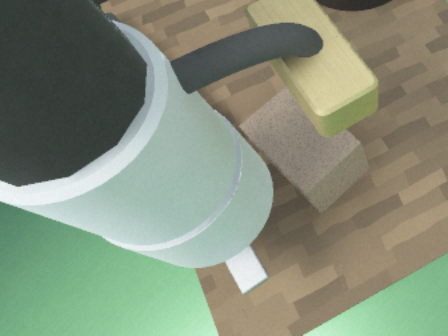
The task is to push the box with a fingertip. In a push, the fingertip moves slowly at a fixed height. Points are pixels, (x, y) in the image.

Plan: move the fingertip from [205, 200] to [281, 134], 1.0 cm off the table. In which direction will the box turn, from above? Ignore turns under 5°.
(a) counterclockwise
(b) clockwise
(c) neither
b
